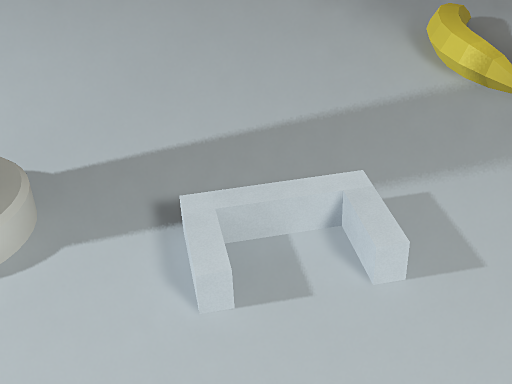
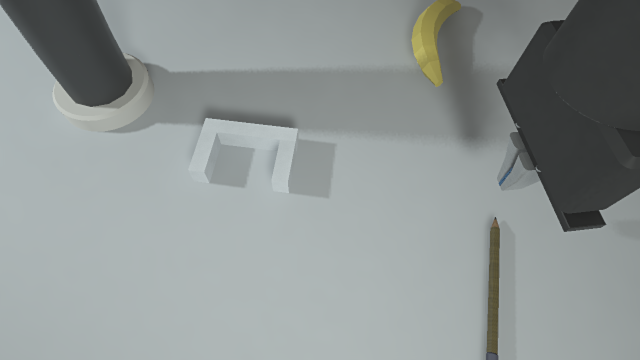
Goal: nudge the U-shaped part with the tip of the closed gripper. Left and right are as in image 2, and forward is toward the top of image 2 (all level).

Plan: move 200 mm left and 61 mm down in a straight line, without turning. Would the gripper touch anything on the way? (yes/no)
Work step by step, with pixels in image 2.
Path of the gripper's tip: [509, 183] to [258, 213]
Height above the table: 49 mm to -12 mm
After 170 mm, a finger hits the table at [308, 207].
Answer: yes
